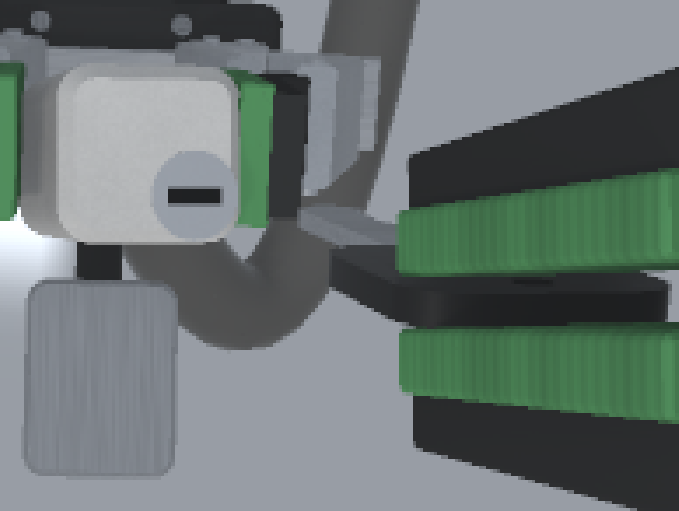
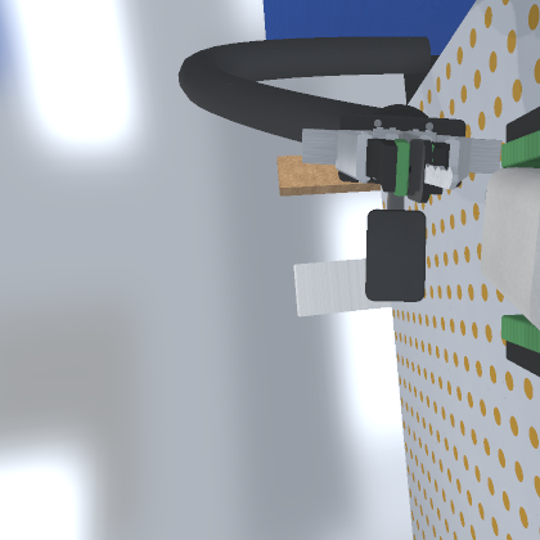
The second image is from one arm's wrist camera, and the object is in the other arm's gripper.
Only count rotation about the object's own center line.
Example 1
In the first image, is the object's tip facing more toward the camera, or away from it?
away
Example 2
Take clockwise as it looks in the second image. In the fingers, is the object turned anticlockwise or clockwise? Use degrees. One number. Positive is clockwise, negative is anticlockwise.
0
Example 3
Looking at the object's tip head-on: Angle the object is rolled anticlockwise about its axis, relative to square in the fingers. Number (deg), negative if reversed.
0
